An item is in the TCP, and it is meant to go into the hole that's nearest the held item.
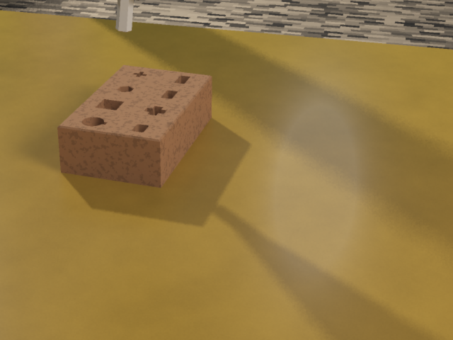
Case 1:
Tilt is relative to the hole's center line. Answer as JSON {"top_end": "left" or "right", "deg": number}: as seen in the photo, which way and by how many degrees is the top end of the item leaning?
{"top_end": "right", "deg": 6}

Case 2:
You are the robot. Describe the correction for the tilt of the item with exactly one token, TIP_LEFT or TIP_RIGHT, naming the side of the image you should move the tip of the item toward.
TIP_RIGHT

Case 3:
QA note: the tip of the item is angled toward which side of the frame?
Left
